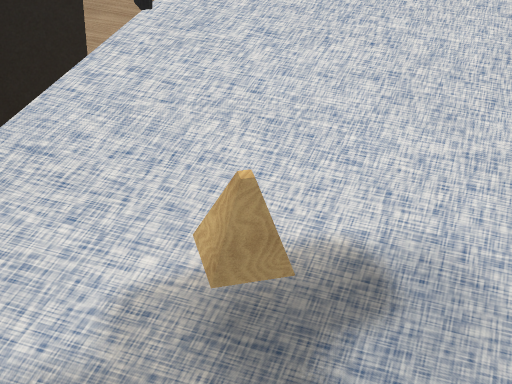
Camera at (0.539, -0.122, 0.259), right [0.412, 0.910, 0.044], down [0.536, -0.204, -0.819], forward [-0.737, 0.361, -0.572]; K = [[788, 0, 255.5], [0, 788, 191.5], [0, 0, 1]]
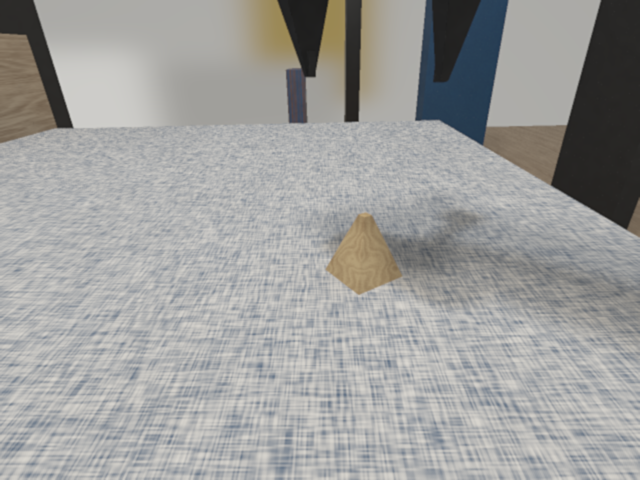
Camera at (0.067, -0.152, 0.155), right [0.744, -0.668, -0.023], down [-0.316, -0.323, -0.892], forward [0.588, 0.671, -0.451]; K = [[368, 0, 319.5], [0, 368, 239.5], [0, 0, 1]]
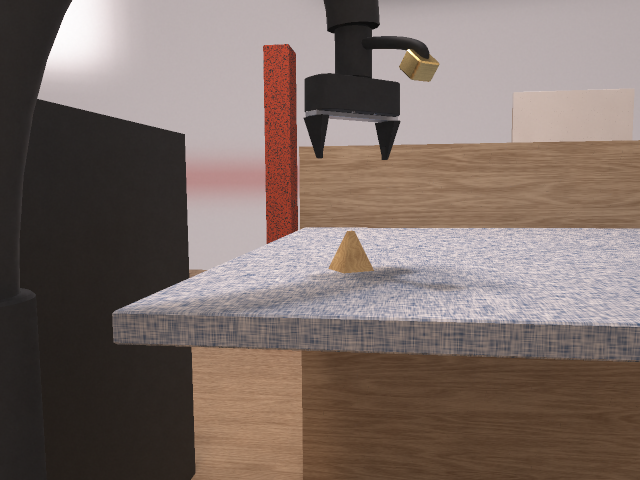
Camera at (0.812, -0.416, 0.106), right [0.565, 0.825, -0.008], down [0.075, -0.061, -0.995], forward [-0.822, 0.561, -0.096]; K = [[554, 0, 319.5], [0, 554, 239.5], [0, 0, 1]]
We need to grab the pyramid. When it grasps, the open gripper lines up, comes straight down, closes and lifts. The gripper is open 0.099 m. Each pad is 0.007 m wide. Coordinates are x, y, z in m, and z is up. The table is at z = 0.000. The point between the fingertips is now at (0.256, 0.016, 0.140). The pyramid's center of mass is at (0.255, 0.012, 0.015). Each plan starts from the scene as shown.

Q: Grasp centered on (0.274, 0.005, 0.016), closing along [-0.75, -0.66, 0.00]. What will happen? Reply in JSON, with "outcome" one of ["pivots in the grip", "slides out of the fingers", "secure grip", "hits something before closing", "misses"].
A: {"outcome": "slides out of the fingers"}

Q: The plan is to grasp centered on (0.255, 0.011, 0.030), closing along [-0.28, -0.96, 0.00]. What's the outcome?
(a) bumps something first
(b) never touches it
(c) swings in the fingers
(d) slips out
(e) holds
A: e

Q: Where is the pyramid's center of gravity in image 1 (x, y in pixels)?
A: (243, 231)

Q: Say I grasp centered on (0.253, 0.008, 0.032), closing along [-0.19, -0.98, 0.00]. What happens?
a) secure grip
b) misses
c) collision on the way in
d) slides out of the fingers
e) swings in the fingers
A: a

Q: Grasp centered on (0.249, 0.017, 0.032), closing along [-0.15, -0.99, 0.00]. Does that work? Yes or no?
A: Yes

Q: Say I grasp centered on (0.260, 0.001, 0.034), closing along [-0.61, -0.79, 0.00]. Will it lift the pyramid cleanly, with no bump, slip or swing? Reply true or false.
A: false

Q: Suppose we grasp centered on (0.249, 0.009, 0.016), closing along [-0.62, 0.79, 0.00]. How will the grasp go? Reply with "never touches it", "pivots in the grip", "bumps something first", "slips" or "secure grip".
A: slips

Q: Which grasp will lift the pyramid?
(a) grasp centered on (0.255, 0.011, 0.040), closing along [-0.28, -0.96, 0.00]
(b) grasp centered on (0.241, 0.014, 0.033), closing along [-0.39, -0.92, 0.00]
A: (a)

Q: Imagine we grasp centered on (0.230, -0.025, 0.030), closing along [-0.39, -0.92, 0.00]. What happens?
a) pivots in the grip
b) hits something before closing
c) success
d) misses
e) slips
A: b

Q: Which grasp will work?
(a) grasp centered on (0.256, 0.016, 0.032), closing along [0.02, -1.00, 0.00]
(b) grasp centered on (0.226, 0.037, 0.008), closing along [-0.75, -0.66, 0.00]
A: (a)
